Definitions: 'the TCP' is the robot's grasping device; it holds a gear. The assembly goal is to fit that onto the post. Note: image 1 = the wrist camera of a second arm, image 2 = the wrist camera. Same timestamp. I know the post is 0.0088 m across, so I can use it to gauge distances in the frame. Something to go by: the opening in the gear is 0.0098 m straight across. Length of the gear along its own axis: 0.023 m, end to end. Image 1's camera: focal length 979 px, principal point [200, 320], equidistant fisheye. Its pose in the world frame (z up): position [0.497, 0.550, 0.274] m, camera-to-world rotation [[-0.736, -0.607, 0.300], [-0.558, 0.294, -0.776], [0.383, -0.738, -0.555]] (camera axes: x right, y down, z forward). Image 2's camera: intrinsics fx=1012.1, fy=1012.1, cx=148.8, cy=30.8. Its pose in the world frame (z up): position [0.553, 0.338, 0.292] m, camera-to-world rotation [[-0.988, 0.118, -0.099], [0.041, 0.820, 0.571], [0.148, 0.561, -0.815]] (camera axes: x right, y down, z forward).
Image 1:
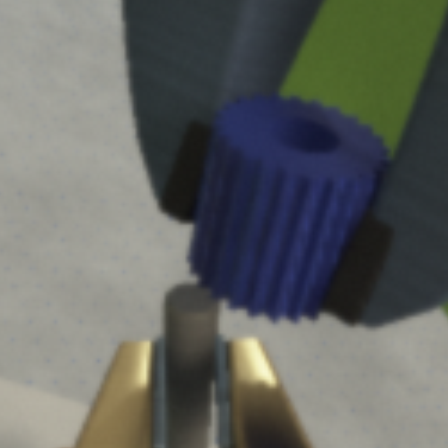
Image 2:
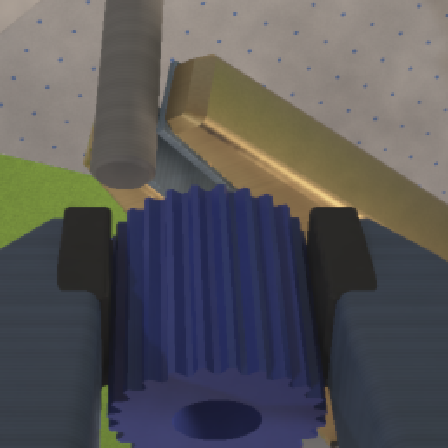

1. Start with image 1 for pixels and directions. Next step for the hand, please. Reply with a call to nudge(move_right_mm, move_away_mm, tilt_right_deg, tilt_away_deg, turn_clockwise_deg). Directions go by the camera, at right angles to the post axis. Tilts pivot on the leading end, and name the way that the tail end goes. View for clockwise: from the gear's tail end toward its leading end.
nudge(-11.0, 4.3, -7, -5, 0)
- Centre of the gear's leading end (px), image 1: [268, 270]
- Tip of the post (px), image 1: [192, 297]
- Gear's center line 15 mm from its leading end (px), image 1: [291, 184]
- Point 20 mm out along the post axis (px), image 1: [198, 194]
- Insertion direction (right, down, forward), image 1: [-0.04, 0.72, 0.69]
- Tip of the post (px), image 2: [122, 176]
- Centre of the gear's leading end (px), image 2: [208, 242]
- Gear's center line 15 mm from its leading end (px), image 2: [213, 353]
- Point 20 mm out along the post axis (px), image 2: [112, 320]
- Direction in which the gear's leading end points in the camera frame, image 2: [0.00, -0.70, 0.71]
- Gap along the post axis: 10 mm
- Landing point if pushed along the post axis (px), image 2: [209, 168]
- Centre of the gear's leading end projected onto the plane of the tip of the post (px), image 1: [262, 322]
